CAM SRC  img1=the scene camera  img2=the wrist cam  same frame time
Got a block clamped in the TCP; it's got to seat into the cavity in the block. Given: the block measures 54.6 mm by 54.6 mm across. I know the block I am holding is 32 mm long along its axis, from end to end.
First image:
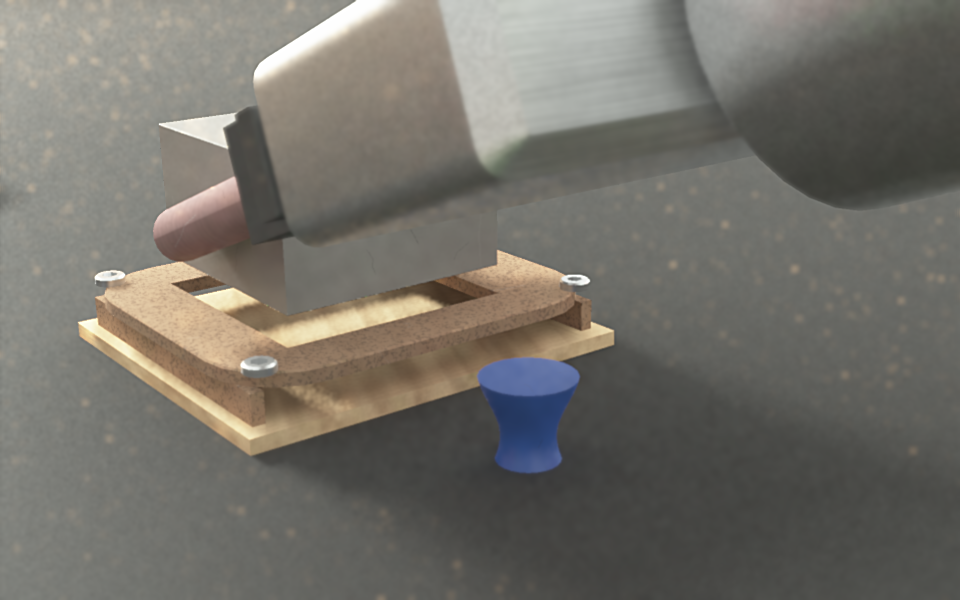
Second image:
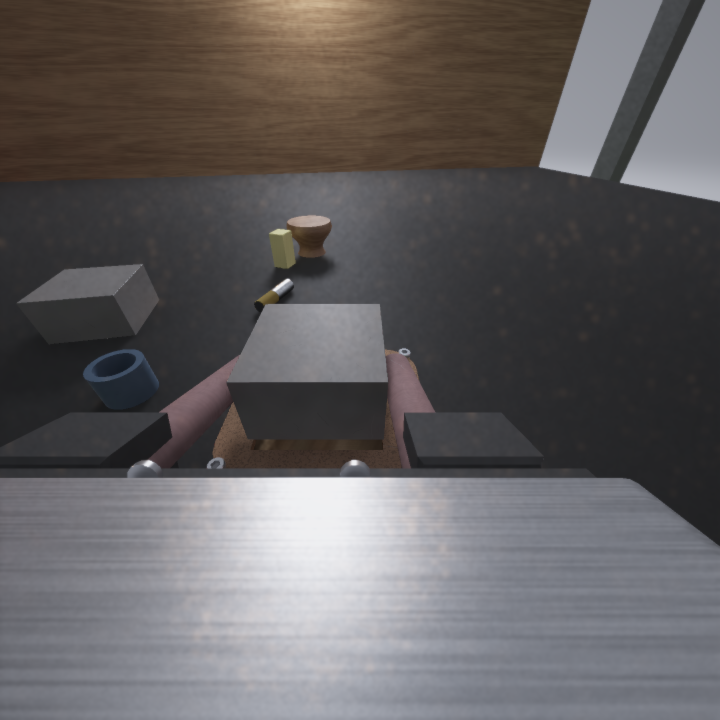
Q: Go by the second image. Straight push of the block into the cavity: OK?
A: Yes. It's lined up and straight, so guide it straight in.
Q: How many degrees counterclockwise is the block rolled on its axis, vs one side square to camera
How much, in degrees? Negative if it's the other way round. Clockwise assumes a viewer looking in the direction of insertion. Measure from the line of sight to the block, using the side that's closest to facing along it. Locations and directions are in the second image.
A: -10.0
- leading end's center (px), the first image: (331, 260)
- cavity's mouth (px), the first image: (331, 288)
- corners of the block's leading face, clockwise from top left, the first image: (170, 256), (366, 216), (497, 265), (287, 316)
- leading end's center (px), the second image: (322, 391)
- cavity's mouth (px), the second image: (323, 401)
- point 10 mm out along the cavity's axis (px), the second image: (321, 386)
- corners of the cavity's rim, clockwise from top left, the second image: (278, 364), (377, 364), (383, 450), (250, 450)
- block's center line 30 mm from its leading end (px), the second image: (316, 339)
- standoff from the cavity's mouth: 6.6 mm
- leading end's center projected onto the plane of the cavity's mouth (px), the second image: (323, 401)
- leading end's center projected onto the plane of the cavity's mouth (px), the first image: (332, 287)
